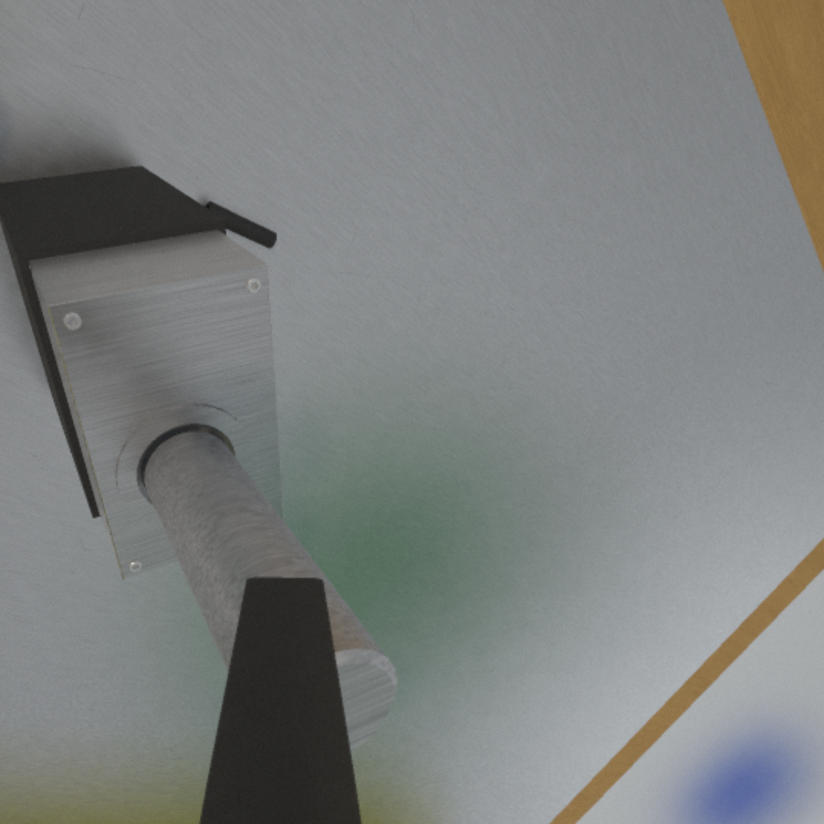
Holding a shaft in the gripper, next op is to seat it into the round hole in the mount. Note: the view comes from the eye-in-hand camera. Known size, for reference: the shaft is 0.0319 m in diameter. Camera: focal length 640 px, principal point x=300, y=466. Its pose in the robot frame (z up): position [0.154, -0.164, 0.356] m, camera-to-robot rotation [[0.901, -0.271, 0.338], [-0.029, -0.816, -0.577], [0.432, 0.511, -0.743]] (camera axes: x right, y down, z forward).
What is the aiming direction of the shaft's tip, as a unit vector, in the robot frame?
[0.03, -0.10, -0.99]
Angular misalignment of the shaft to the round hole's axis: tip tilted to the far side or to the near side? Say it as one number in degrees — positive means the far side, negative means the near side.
+6
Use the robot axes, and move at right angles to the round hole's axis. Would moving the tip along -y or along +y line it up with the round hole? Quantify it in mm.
0.0 mm
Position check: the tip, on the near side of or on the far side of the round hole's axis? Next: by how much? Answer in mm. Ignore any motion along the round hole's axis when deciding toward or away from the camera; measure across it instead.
0.0 mm
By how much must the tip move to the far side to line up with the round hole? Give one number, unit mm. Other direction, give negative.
0.0
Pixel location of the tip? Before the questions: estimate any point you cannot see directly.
x=188, y=471
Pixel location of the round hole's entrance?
x=187, y=468
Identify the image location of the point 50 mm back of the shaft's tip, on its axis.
x=234, y=547
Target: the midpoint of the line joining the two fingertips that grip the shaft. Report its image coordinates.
x=283, y=638
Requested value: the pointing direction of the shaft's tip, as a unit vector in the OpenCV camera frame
[-0.40, -0.44, 0.80]
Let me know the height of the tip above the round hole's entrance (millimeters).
1.5 mm
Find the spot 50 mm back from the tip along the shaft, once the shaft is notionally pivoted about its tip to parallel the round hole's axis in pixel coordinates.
x=240, y=559
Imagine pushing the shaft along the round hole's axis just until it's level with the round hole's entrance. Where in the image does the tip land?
x=187, y=468
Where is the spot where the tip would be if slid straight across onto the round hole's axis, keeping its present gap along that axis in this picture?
x=188, y=471
